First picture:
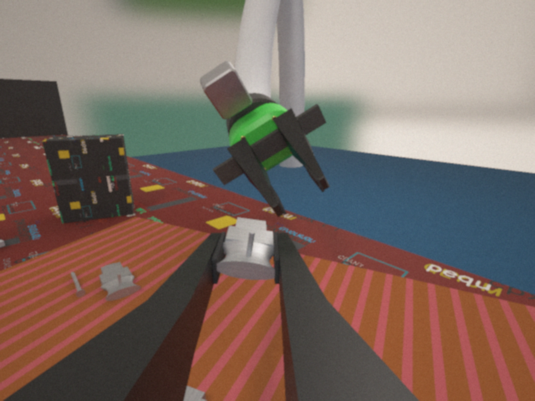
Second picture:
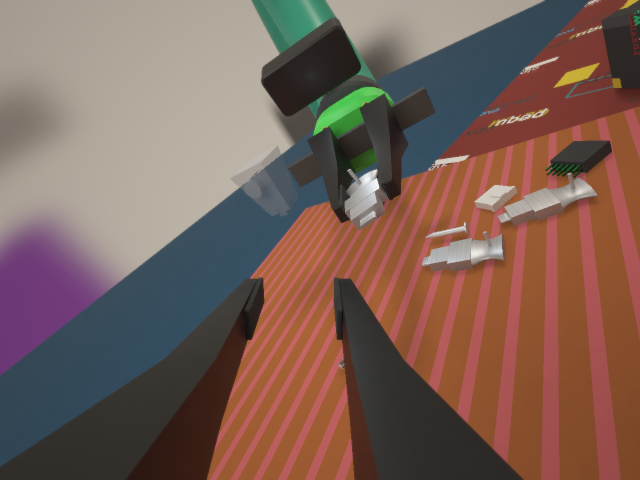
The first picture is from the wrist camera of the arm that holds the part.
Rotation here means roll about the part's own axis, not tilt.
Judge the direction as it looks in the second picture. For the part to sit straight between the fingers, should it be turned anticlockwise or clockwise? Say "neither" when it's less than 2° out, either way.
Clockwise
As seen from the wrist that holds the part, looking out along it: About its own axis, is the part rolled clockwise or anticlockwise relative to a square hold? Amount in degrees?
Clockwise, 9°
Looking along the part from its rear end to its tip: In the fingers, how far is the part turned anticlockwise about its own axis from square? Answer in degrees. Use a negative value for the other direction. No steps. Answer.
-9
